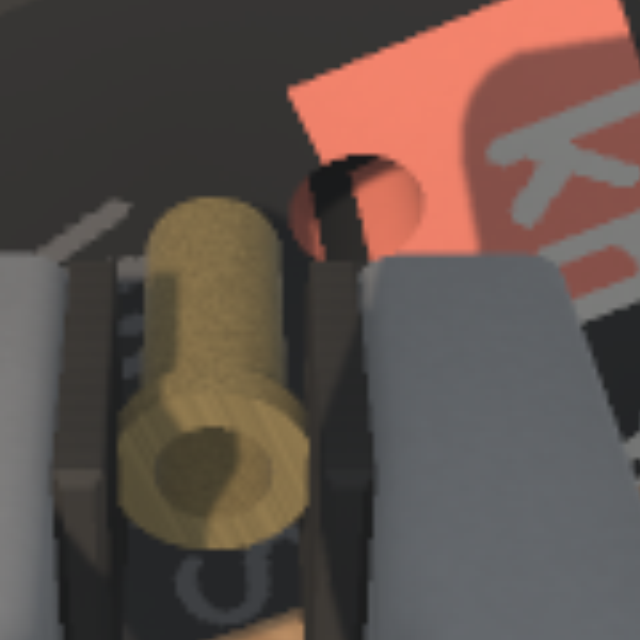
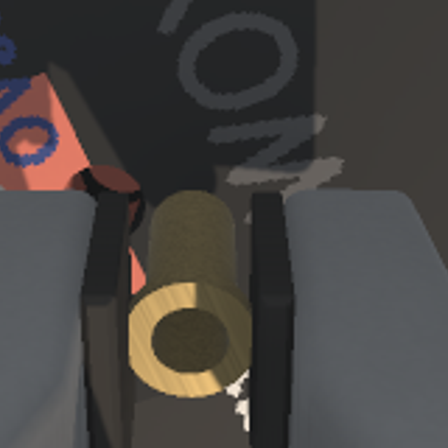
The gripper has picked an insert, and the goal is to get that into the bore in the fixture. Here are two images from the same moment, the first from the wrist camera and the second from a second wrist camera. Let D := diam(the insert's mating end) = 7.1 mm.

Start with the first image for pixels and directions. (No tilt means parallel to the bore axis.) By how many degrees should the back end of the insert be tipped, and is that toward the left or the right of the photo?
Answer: 4°, toward the right.
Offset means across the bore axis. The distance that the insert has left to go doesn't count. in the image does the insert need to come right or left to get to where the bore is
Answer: right
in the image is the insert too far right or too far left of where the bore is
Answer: too far left
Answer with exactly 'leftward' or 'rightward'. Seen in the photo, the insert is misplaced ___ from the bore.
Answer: leftward
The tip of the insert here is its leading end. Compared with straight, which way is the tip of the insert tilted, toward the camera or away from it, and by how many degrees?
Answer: Away from the camera, 4°
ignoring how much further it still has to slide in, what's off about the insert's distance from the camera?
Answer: it's too close
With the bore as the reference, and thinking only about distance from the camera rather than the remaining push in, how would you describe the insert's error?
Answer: Closer to the camera than the target
